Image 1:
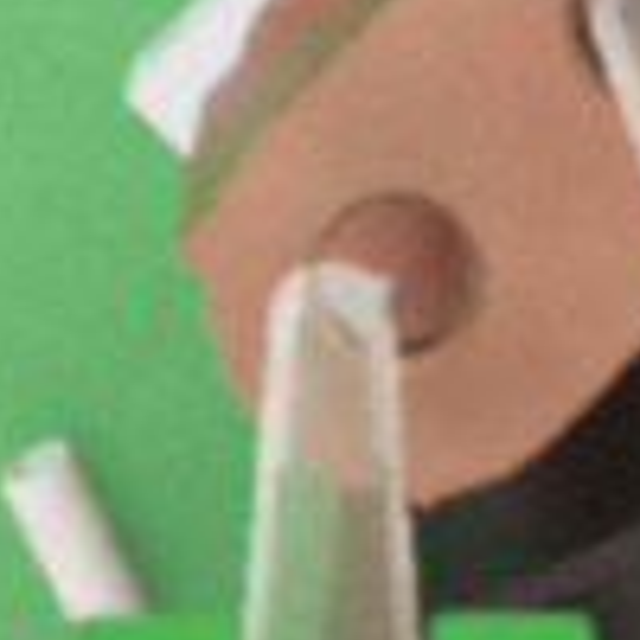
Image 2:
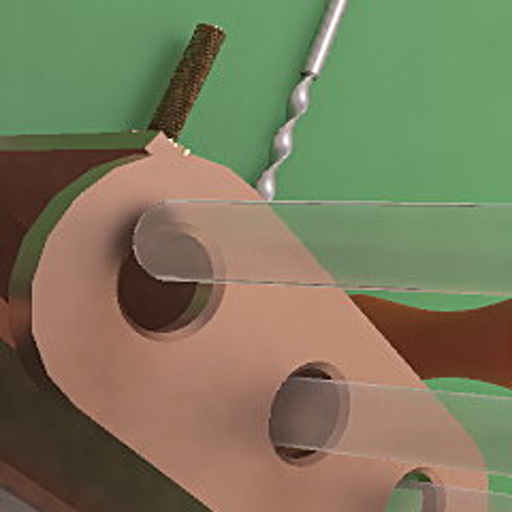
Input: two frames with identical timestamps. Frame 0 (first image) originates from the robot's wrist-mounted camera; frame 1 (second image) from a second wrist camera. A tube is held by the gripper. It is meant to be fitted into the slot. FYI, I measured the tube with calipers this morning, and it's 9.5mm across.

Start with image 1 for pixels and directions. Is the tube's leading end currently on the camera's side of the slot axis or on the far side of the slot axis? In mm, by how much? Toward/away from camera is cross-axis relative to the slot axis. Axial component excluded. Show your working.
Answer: Image 1: tip at (331, 320), slot at (397, 284)
Image 2: tip at (166, 239), slot at (174, 281)
Let g be the gap along the axis, d the offset away from image 1's camera, and s the offset to the right in image 1
s ≈ -5.2 mm
In image 1 it looks 2.3 mm out along the axis: 0.36 g + 0.93 d + 0.03 s = 2.3
In image 2 it looks -1.4 mm out along the axis: 0.61 g - 0.78 d + 0.14 s = -1.4
Solving: g = 1.5 mm, d = 2.1 mm
=> far side, 2.1 mm

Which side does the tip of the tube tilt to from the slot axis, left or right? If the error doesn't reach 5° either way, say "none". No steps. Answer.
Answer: none

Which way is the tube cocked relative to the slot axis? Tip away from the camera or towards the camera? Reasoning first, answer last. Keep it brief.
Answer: If it were straight, the tube would be seen about 22° from end-on
It's seen about 17° from end-on
Its back end leans 22 - 17 = 5° towards the camera, so its tip points away from the camera
=> away

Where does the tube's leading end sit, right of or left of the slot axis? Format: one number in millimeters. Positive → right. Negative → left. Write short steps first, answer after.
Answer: Tip at (331, 320), slot at (397, 284)
Gap along the axis ≈ 1.5 mm
Pushed straight in, it lands at (331, 312)
Its miss has a component of 66.7 px left
Scale that way ≈ 12.72 px/mm
Offset = 66.7 / 12.72 = 5.2 mm
=> -5.2
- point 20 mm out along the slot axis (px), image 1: (404, 396)
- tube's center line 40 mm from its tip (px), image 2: (461, 248)
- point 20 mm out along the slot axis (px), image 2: (300, 288)
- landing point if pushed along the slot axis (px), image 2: (156, 239)

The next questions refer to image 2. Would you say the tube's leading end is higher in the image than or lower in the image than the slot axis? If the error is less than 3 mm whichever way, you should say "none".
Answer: higher

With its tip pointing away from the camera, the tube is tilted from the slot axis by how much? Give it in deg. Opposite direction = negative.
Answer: -4

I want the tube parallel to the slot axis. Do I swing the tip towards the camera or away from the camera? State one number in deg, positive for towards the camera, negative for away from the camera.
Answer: -4
